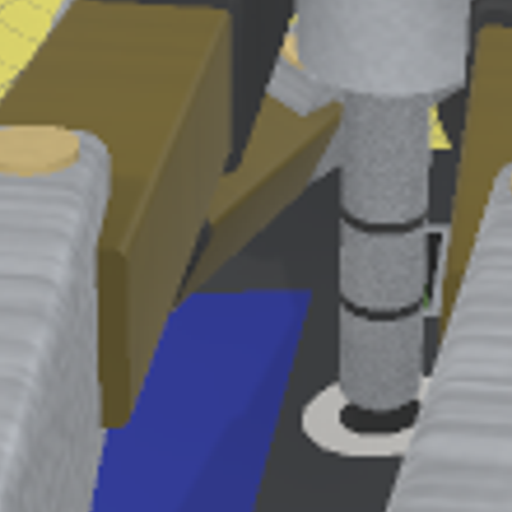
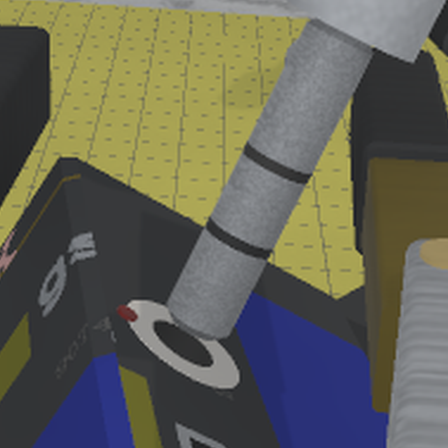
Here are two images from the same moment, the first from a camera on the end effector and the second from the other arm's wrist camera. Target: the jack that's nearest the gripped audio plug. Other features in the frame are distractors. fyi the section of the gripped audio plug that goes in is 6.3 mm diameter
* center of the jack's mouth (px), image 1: [381, 413]
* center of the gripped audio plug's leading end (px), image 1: [379, 394]
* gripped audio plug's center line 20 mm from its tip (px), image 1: [385, 172]
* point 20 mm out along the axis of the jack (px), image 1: [358, 182]
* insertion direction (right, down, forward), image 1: [0.07, 0.91, 0.41]
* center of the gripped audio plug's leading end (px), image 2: [193, 327]
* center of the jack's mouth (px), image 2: [183, 343]
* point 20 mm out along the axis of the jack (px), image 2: [308, 166]
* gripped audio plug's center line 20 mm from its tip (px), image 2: [292, 131]
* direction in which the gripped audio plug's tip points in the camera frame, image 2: [-0.44, 0.87, 0.22]
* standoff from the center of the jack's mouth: 1.8 mm
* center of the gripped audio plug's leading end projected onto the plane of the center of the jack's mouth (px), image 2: [182, 343]
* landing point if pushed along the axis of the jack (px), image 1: [381, 414]
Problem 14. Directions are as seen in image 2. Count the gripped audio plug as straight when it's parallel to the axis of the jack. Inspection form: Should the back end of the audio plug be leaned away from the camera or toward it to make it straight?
The back end should be leaned 2° toward the camera.
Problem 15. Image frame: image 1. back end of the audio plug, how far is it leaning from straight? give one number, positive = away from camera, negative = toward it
-6°
